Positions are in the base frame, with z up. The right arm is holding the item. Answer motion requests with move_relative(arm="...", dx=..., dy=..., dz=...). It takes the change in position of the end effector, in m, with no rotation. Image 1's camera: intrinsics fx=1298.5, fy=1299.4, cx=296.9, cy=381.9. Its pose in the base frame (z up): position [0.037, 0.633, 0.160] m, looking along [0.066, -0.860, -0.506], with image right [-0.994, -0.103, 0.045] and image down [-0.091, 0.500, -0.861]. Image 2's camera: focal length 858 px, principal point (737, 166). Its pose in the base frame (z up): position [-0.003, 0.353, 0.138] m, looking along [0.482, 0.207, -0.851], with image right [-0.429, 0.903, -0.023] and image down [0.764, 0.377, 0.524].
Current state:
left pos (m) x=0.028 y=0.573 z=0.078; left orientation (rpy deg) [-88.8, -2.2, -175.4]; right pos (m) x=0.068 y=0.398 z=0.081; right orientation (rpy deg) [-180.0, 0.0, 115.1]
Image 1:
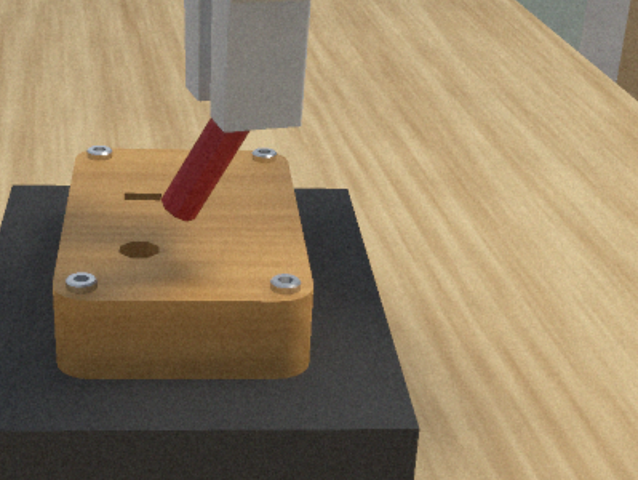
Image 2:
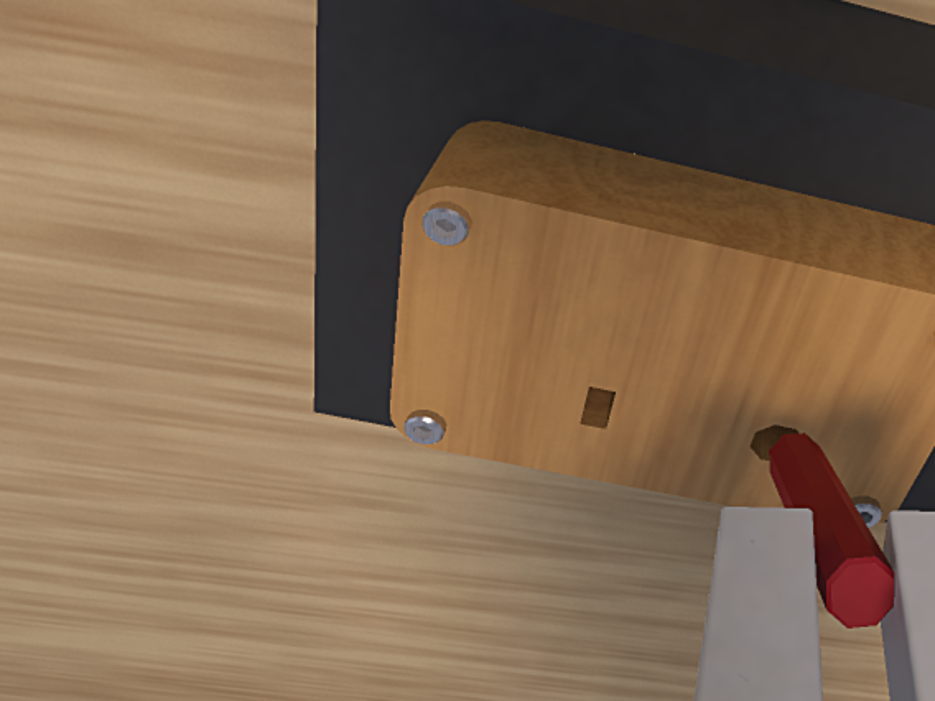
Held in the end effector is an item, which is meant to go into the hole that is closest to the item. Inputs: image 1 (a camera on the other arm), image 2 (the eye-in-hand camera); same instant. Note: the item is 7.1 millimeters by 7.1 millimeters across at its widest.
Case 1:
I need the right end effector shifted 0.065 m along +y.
move_relative(arm="right", dx=0.000, dy=0.065, dz=0.000)
